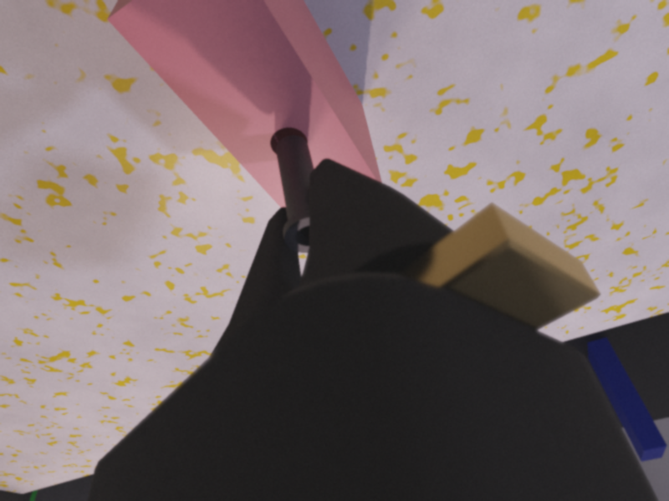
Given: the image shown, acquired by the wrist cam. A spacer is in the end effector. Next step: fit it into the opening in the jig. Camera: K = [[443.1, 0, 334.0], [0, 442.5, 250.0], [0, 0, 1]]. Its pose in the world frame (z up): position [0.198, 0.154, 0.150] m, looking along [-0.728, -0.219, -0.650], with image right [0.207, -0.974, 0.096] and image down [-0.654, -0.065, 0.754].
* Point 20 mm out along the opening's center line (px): [291, 193]

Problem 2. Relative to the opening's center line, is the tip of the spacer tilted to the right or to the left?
Left

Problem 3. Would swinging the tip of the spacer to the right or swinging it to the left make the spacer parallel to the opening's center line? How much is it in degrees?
Right, 6°

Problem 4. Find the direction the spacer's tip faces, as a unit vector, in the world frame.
[0.00, 0.10, -1.00]

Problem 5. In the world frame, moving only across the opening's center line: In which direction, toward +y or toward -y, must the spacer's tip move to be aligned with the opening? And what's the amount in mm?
+y, 0.9 mm
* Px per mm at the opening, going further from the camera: 3.1

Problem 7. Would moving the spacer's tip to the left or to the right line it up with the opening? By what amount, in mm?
Left, 0.8 mm
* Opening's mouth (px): [289, 143]

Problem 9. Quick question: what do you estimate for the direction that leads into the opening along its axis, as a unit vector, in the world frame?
[0.00, 0.00, -1.00]
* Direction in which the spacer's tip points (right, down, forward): [-0.19, -0.76, 0.63]
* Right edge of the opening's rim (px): [307, 142]
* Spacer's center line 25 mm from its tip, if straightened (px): [295, 214]

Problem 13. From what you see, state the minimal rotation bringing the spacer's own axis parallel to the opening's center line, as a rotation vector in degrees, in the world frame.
[-6, 0, 0]
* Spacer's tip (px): [292, 149]
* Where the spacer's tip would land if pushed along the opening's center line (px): [292, 145]

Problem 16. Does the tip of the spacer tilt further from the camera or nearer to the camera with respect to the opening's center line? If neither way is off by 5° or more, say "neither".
neither

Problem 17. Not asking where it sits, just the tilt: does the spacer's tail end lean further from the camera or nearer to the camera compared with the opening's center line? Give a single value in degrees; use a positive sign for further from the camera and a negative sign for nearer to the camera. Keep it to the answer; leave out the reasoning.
1
